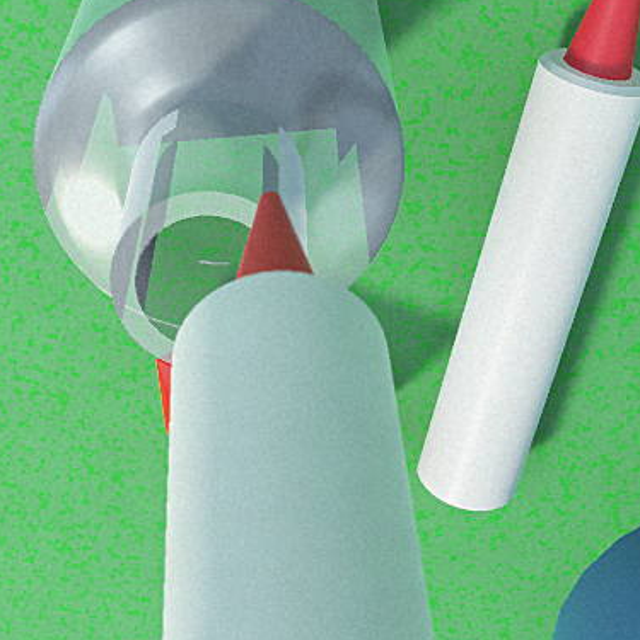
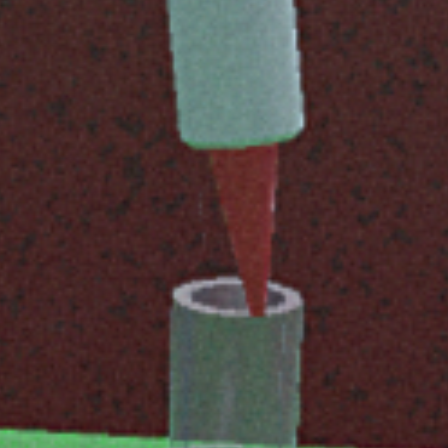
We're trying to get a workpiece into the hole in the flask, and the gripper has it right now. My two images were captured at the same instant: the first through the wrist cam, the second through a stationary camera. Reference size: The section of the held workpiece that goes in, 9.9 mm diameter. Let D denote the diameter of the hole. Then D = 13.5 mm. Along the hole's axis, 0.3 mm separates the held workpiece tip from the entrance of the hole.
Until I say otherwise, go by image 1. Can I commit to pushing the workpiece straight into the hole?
No. Swing the workpiece's back end 3 deg to the left and 7 deg toward the viewer, pivoting on its tip. Shift the workpiece 5 mm to the left and 9 mm away from the viewer. Then slide it straight in.
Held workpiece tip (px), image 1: [270, 200]
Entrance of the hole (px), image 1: [209, 284]
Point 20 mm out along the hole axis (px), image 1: [199, 390]
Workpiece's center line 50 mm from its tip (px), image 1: [295, 591]
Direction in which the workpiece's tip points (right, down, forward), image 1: [-0.07, -0.61, 0.79]
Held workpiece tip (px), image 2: [257, 315]
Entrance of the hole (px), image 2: [237, 296]
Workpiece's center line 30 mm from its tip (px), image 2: [238, 93]
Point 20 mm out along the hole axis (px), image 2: [242, 155]
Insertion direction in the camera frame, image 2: [-0.01, 0.98, 0.22]
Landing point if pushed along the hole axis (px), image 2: [257, 317]
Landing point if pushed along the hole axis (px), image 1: [270, 199]
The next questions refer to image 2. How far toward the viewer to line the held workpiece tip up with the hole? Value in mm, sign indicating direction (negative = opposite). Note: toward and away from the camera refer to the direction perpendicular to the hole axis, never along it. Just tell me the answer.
-10
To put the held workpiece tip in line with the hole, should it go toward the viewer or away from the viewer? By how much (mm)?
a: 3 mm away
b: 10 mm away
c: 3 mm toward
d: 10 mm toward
b
